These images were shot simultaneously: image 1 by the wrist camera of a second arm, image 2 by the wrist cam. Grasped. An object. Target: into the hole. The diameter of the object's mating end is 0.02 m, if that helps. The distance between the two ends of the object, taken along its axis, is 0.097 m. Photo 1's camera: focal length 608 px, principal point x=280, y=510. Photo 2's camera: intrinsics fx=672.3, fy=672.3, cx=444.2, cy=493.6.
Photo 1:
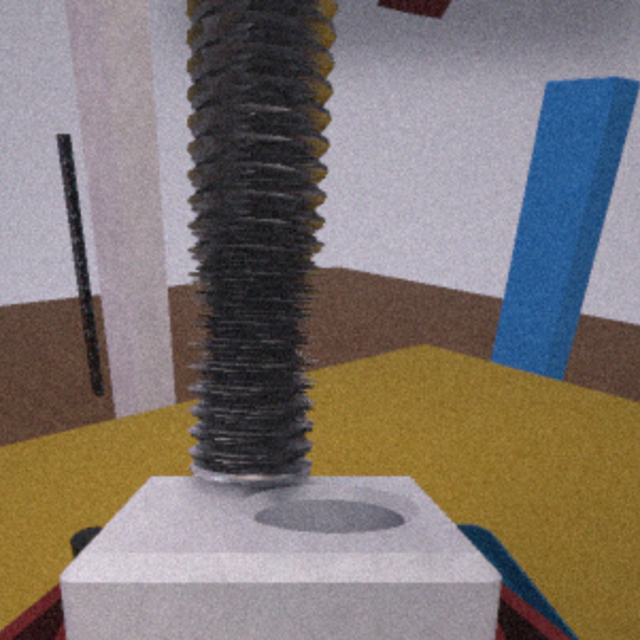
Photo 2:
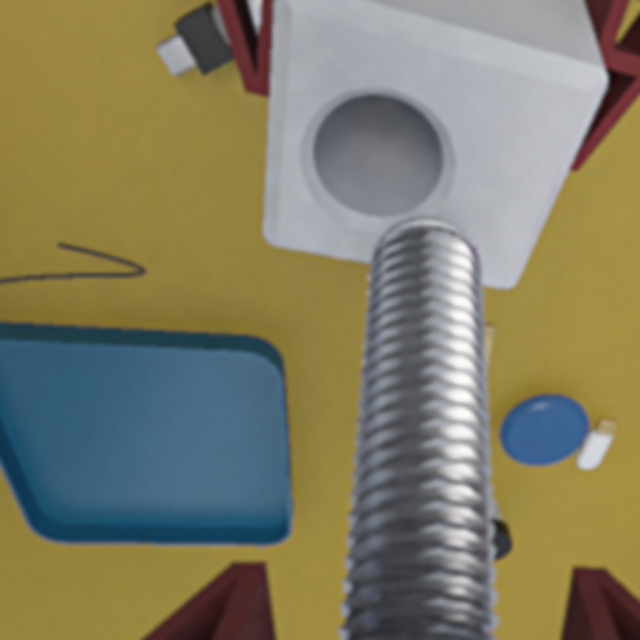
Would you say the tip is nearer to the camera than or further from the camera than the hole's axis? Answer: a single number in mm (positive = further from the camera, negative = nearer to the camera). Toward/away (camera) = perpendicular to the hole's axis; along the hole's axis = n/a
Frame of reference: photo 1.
15.0
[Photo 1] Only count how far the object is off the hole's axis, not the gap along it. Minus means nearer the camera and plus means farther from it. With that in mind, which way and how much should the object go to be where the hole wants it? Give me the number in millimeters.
-15.0 mm
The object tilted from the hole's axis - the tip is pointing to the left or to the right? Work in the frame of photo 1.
Left
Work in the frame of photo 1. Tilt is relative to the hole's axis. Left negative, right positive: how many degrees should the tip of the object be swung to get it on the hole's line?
2.2°
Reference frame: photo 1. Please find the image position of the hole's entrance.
x=329, y=505
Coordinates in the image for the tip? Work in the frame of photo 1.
x=250, y=472
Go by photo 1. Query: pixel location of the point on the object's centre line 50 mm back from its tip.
x=259, y=114
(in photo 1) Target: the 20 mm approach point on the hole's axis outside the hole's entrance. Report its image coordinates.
x=332, y=353
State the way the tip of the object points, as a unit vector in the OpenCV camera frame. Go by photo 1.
[-0.04, 0.96, 0.28]
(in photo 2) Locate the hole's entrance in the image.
x=378, y=167
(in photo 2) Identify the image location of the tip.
x=426, y=263
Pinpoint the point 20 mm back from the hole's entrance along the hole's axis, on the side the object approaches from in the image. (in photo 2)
x=376, y=253
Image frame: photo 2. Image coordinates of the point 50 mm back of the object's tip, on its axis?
x=421, y=503
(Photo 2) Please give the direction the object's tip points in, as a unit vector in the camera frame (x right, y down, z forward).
[0.00, -0.85, 0.53]
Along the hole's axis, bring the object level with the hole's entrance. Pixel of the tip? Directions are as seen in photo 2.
x=426, y=258
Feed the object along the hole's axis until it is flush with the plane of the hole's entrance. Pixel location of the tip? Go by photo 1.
x=250, y=480
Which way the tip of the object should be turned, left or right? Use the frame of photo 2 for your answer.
It should be turned to the left.
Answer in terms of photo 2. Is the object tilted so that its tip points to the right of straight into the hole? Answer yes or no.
yes
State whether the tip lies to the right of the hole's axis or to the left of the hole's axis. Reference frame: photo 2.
Right
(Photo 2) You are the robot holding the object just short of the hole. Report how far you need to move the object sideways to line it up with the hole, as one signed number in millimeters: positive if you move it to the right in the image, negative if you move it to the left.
-7.7 mm
